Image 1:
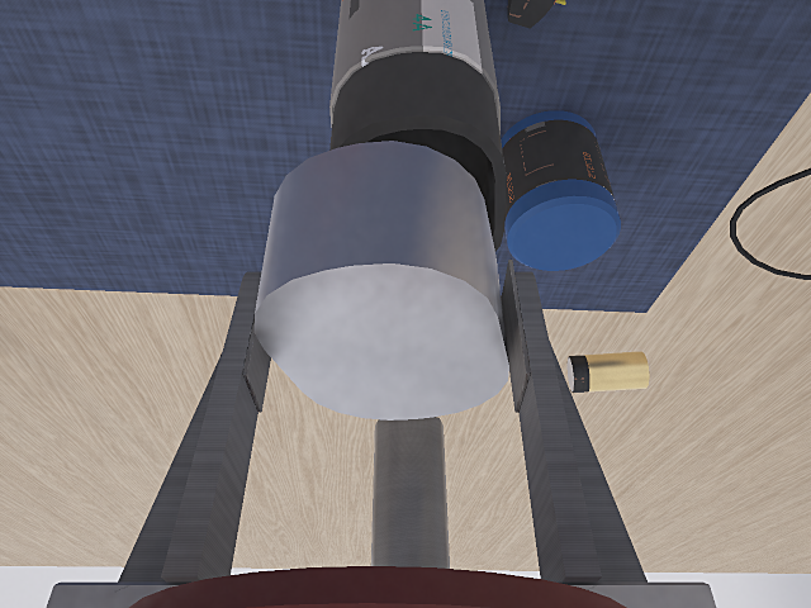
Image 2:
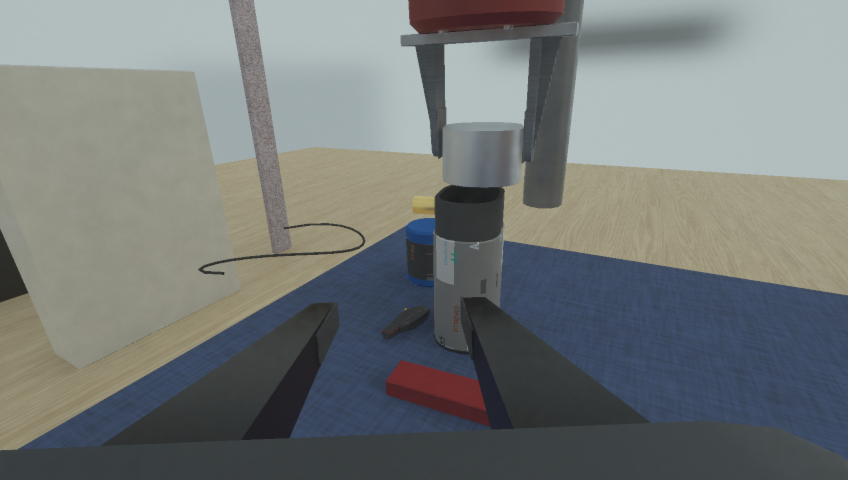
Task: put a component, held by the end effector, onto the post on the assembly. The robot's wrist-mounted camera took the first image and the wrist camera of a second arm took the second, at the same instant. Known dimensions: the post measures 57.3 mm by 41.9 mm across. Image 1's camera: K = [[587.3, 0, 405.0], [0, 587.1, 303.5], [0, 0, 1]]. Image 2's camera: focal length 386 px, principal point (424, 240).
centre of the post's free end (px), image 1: (420, 211)
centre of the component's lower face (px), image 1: (391, 245)
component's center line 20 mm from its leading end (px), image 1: (390, 316)
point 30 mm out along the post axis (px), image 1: (423, 311)
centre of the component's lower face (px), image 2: (481, 176)
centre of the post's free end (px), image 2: (470, 193)
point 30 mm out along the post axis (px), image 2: (471, 146)
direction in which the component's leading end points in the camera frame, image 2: [0.02, 0.93, 0.36]
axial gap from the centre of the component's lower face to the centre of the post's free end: 12 mm
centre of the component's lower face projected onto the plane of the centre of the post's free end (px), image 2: (481, 194)
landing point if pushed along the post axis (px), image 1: (391, 210)
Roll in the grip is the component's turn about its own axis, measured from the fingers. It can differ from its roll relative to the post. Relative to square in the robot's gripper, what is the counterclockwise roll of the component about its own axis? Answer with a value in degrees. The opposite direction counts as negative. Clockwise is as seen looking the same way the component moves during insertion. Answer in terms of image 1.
14
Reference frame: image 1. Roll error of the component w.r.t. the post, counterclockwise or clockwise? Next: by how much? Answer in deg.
counterclockwise, 8°
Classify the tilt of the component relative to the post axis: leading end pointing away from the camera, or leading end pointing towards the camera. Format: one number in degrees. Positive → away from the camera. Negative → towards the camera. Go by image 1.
0
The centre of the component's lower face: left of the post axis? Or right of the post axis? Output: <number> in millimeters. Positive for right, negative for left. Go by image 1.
-7
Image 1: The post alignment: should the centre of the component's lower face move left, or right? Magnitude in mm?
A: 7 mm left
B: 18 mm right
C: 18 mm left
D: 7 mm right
D
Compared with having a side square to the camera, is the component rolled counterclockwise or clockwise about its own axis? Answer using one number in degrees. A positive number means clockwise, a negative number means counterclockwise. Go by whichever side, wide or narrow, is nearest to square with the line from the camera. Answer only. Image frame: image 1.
-16
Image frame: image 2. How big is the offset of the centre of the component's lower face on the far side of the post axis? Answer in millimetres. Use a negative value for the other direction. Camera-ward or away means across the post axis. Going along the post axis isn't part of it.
-3
